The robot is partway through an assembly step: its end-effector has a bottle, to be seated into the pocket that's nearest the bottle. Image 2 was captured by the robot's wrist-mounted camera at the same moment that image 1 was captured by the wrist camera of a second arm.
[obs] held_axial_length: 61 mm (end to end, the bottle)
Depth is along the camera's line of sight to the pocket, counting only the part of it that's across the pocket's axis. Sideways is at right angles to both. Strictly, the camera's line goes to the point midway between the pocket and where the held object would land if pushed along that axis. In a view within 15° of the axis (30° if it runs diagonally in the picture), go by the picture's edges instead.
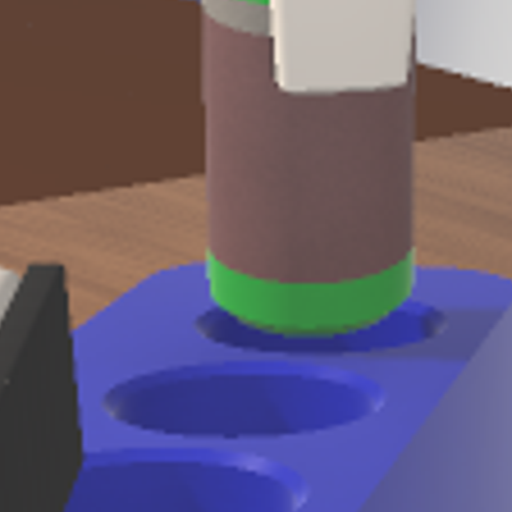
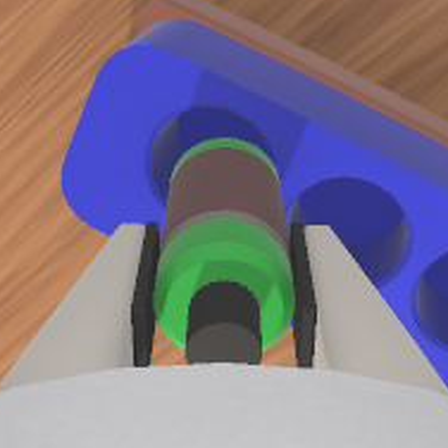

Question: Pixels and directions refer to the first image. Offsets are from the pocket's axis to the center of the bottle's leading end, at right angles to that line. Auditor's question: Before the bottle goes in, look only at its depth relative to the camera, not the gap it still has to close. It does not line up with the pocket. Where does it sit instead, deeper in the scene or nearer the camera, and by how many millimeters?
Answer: Nearer the camera, 4 mm

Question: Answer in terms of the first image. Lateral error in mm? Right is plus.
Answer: -1 mm

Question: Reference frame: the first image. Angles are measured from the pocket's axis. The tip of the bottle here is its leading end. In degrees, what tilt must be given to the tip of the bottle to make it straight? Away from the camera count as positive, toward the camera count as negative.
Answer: -12°

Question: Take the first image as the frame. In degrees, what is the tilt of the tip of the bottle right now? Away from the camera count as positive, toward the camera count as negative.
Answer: +12°
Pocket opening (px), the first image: [321, 321]
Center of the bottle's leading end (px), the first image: [311, 299]
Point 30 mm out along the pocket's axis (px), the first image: [319, 64]
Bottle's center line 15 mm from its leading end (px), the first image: [310, 177]
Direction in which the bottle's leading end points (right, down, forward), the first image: [-0.04, 0.93, 0.38]
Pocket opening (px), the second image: [209, 168]
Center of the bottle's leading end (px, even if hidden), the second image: [225, 184]
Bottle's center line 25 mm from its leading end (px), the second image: [224, 240]
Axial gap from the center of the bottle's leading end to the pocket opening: 4 mm
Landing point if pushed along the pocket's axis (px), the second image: [228, 178]
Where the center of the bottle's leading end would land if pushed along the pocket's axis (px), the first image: [311, 331]
